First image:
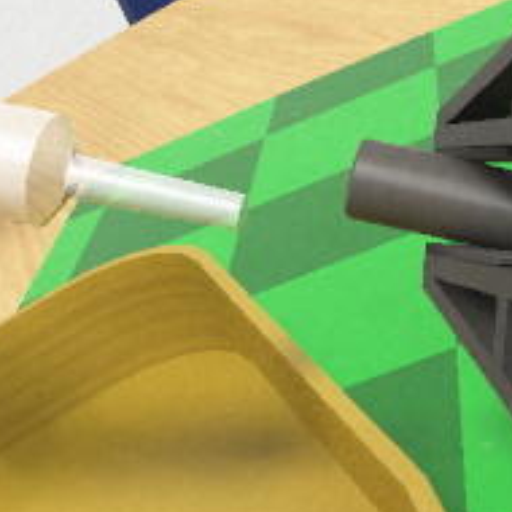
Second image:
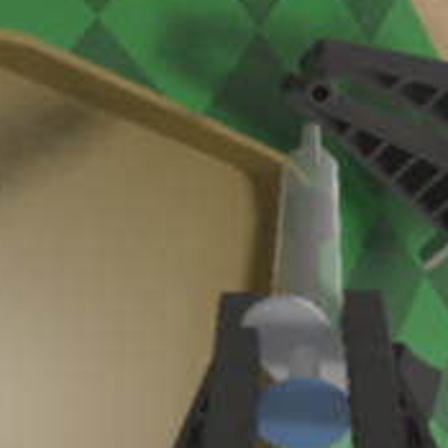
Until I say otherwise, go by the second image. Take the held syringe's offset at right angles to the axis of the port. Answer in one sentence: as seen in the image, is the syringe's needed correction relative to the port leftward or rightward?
Its needed correction is rightward.
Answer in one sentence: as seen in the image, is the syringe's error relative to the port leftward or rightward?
Its error is leftward.
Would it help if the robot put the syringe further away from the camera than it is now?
No
